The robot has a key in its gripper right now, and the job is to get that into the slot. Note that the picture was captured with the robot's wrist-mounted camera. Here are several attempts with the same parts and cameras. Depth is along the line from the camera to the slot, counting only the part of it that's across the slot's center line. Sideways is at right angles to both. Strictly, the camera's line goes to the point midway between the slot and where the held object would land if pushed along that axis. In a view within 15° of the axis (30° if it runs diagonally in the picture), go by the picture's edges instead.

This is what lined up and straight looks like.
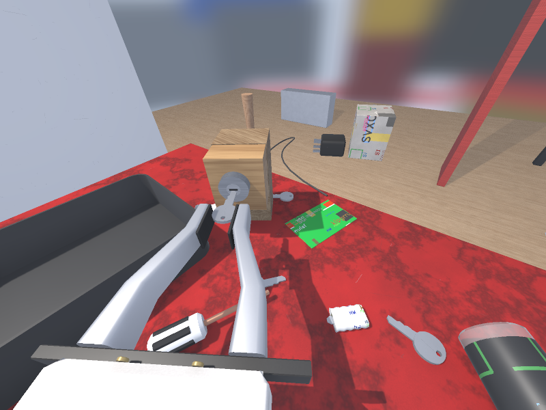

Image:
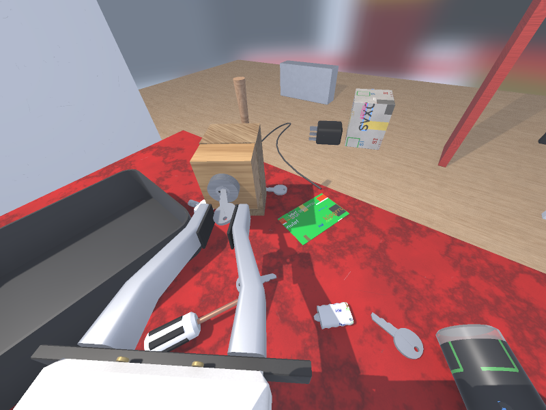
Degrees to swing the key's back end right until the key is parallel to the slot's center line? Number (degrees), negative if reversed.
-16
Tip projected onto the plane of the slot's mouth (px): (222, 189)

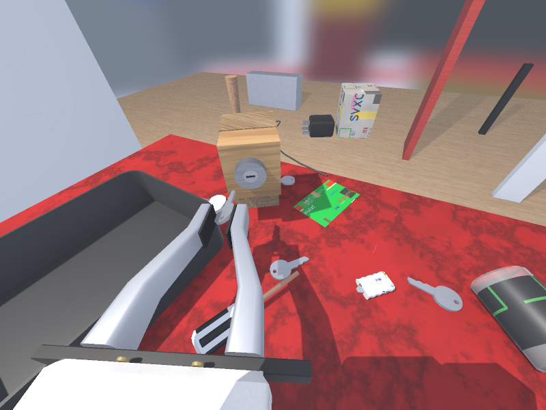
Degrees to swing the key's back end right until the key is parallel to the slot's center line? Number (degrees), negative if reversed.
10
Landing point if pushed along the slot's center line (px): (233, 188)

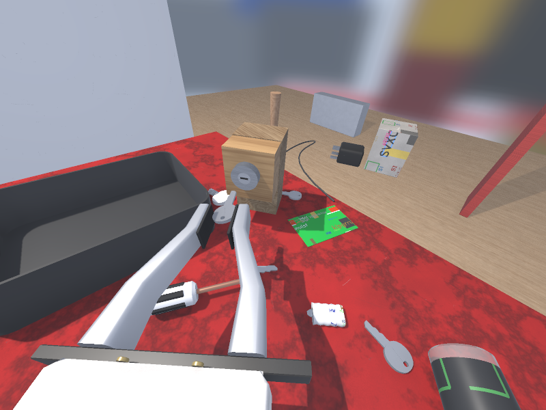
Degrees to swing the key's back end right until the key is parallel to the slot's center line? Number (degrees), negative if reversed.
-8
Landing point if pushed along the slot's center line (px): (241, 177)

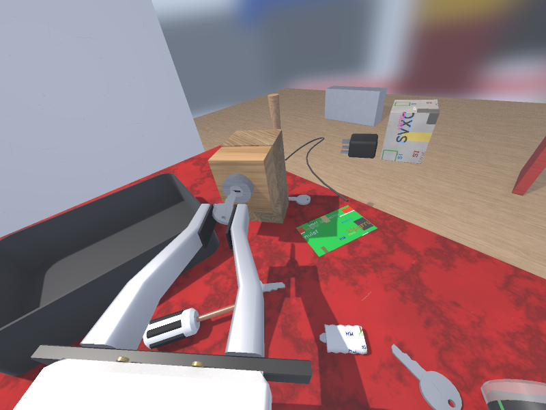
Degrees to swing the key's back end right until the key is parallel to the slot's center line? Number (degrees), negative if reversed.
-9
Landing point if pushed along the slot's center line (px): (234, 189)

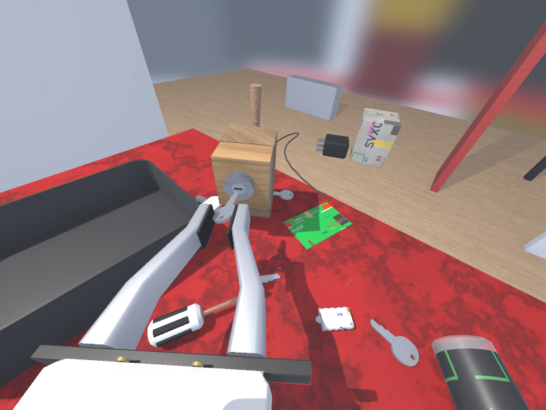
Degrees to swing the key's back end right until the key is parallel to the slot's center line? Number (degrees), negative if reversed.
5
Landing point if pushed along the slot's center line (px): (238, 187)

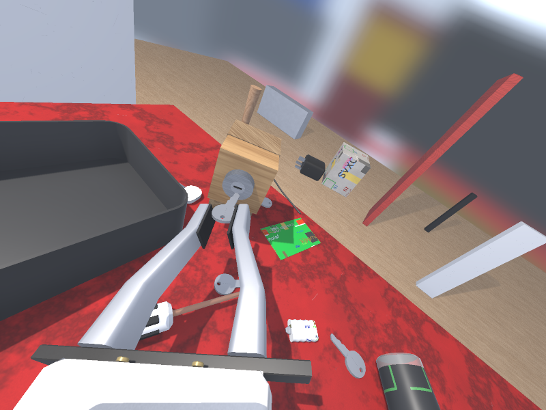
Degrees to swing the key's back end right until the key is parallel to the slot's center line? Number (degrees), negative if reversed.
7
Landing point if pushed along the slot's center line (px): (237, 191)

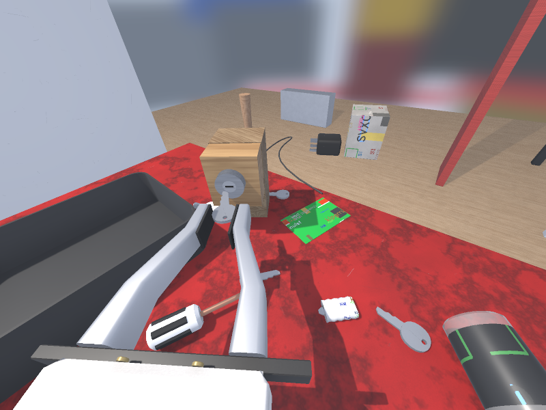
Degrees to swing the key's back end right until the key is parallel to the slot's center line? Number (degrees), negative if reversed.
-14
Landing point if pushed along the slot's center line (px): (226, 185)
